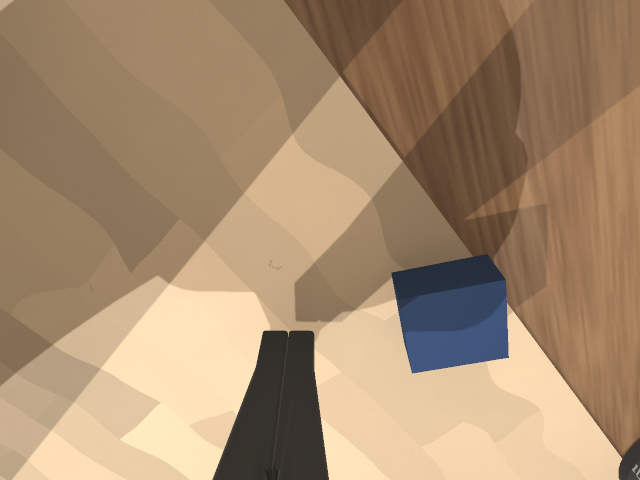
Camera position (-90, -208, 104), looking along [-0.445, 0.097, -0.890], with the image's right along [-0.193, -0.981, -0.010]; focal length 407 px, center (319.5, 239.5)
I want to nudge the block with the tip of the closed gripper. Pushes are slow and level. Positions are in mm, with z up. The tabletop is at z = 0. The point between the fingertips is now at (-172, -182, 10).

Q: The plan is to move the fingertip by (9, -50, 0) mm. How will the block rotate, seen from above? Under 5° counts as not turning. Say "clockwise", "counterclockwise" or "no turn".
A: clockwise

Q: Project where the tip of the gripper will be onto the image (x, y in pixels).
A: (455, 301)

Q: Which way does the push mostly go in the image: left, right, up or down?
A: right

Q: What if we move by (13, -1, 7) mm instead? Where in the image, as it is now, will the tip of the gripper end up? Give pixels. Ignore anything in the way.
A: (279, 332)
